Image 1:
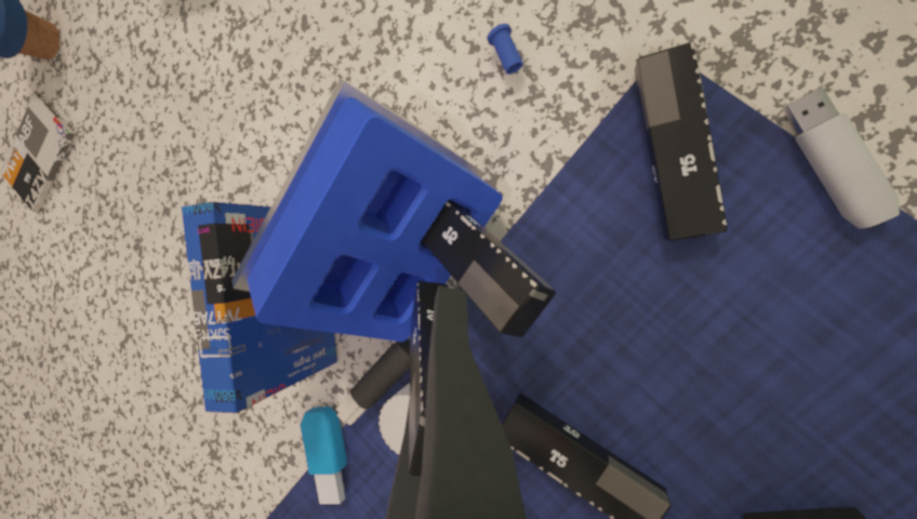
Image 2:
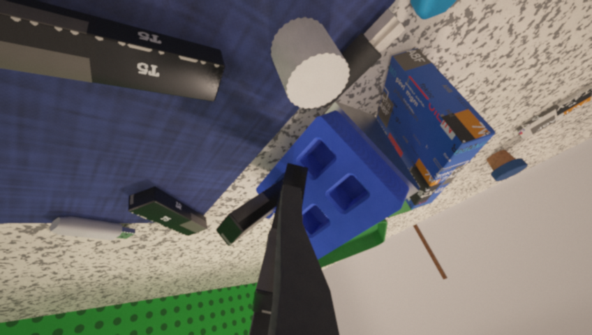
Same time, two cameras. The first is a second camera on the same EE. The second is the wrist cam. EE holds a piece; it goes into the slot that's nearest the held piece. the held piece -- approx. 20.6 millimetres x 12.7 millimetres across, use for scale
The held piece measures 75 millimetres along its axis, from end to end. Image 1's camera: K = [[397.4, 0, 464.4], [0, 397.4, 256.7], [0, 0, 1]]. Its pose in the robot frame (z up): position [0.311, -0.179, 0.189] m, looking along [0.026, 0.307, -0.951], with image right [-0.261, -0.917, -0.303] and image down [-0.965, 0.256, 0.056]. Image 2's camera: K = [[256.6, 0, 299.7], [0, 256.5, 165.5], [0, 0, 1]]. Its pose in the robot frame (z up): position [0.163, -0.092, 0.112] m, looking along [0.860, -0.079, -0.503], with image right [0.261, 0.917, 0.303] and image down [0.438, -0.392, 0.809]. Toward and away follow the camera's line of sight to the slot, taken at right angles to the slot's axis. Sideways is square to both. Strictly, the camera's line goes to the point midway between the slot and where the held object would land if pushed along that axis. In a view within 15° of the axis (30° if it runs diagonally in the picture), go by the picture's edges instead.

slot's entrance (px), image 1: (402, 298)
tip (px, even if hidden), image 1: (429, 304)
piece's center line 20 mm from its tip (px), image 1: (431, 328)
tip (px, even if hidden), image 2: (294, 176)
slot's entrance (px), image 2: (315, 159)
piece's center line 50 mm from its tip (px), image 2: (279, 249)
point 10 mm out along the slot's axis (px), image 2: (307, 164)
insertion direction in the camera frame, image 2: [0.51, -0.33, 0.79]
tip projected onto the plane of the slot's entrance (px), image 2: (307, 168)
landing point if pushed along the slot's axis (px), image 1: (413, 282)
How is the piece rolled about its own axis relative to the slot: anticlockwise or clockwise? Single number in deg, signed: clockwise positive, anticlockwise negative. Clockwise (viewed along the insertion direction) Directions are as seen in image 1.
-22
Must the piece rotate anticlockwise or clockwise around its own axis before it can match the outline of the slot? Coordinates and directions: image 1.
clockwise
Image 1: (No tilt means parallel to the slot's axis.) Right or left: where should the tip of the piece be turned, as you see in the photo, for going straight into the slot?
left
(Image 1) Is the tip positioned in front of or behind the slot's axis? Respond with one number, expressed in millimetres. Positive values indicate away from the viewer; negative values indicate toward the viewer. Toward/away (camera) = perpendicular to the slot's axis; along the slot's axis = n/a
-4.8
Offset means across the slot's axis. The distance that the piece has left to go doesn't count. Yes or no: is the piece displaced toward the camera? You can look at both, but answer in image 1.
Yes
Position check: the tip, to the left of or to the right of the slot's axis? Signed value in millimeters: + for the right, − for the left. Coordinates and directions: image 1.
7.9
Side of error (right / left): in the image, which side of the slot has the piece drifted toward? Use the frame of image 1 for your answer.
Right
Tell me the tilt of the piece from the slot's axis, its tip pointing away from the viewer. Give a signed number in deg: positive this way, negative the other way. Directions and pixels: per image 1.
26
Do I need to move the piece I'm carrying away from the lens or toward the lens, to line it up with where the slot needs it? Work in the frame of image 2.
I need to move it toward the lens.
